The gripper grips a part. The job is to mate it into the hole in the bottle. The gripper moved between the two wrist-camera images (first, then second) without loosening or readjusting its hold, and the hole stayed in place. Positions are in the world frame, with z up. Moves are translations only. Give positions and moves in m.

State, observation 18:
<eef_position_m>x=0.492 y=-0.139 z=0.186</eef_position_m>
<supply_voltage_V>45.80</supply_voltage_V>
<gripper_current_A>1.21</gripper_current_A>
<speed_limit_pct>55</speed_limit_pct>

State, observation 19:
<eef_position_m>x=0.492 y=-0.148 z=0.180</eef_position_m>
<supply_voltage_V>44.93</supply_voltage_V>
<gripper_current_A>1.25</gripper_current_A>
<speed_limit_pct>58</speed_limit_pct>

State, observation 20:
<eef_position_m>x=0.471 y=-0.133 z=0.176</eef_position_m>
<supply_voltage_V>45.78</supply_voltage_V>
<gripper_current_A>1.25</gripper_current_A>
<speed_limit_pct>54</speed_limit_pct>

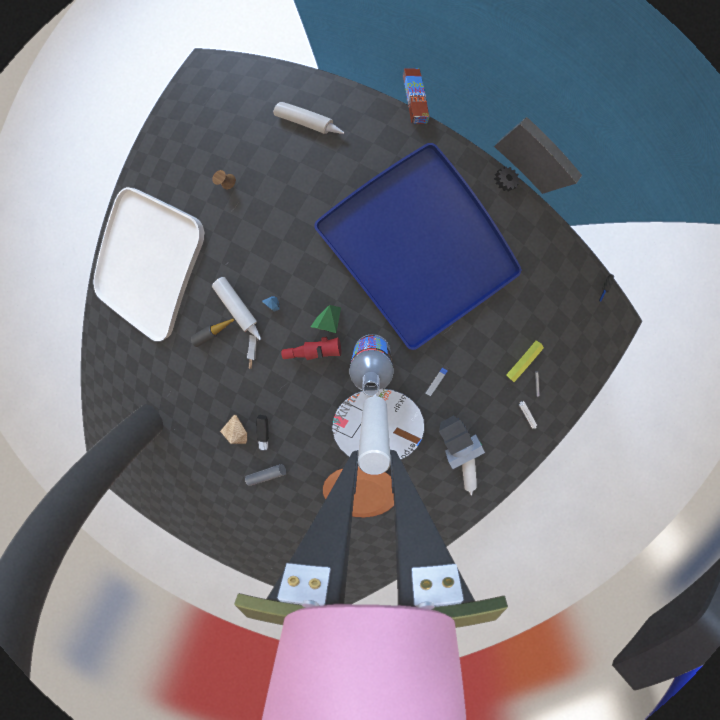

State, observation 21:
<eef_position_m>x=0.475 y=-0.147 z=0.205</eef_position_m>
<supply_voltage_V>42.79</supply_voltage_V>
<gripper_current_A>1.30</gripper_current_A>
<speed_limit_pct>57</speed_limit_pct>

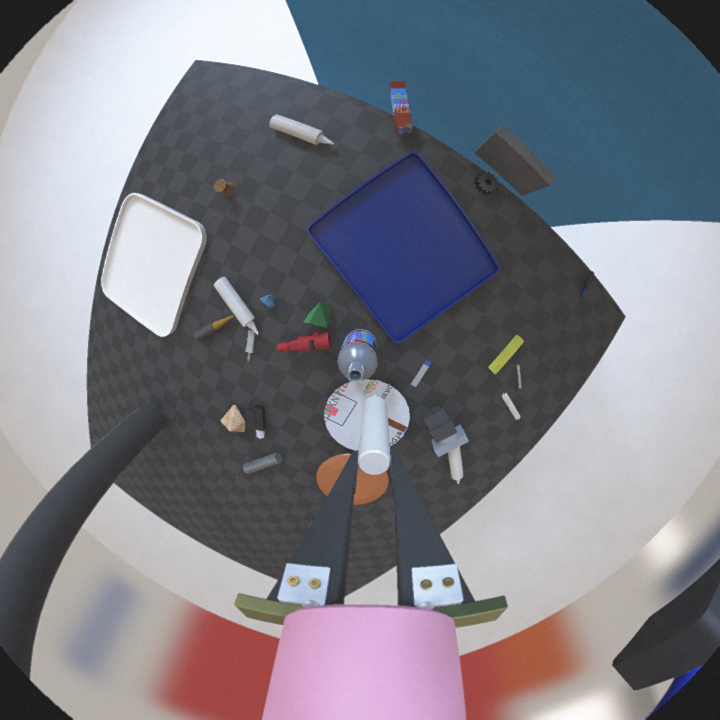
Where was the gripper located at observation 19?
x=0.492 y=-0.148 z=0.180
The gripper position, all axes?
x=0.475 y=-0.147 z=0.205
